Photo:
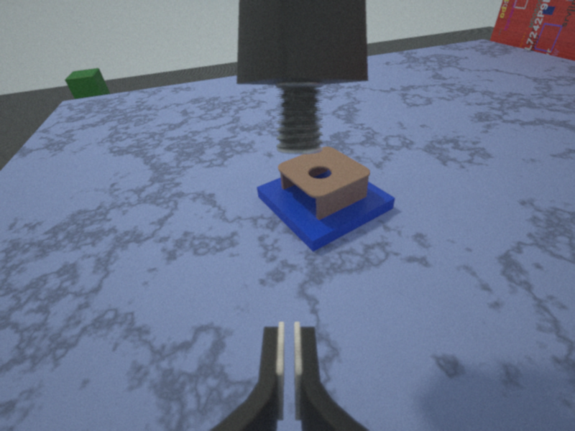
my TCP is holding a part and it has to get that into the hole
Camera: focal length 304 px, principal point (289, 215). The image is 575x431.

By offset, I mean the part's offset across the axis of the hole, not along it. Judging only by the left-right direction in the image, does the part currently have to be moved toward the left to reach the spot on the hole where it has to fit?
No
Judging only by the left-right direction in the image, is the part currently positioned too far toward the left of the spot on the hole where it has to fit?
Yes
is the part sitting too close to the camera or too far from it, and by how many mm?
too close to the camera, 93 mm
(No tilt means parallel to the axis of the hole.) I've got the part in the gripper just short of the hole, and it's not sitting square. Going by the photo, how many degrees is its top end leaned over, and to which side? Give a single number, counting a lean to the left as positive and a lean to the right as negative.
-2°
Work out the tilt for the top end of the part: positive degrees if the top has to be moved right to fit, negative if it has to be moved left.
-2°
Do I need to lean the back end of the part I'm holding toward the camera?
Yes.
